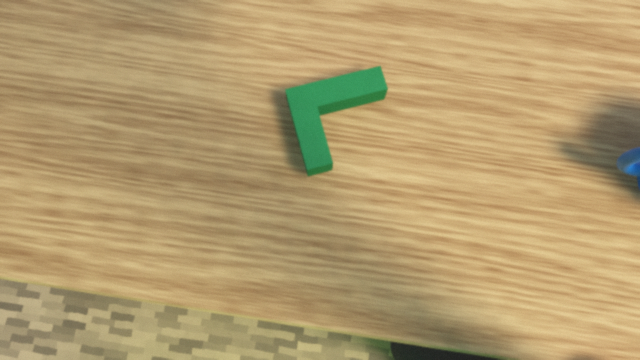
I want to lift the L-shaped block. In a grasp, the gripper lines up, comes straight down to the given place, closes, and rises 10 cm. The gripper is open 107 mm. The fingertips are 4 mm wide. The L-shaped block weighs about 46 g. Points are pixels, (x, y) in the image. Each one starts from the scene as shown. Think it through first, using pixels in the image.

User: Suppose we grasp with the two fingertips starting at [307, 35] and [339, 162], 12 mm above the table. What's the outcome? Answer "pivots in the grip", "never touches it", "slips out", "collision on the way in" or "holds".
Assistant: Way in: clear.
The fingers overlap it by 9 mm from their tips.
Width at the pads: 19 mm
Once gripped, the pads press on it head-on.
Weight: about 46 g
Center of mass: [327, 112], 11 mm horizontally from the middle of where it's gripped
The pads can hold that.
Answer: holds

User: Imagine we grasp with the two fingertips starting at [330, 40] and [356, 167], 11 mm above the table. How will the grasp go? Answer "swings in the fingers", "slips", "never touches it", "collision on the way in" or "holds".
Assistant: Way in: clear.
The fingers overlap it by 11 mm from their tips.
Width at the pads: 19 mm
Once gripped, the pads press on it head-on.
Weight: about 46 g
Center of mass: [327, 112], 19 mm horizontally from the middle of where it's gripped
The pads can hold that.
Answer: holds

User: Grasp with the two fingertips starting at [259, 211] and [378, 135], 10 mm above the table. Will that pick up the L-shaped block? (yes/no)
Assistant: Way in: clear.
The fingers overlap it by 11 mm from their tips.
They meet a corner or a slope.
That's too steep for friction to hold.
Answer: no

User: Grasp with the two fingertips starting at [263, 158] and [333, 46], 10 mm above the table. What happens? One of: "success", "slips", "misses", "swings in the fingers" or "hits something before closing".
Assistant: Way in: clear.
The fingers overlap it by 11 mm from their tips.
They meet a corner or a slope.
That's too steep for friction to hold.
Answer: slips

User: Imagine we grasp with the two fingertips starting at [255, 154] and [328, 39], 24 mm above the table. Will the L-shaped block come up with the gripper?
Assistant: Way in: clear.
Between the pads: nothing. They close 3 mm short of it.
Answer: No

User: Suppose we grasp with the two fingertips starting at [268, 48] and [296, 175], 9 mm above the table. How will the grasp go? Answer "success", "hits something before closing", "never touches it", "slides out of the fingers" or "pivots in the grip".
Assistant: Way in: clear.
Between the pads: nothing. They close 3 mm to the side of it.
Answer: never touches it
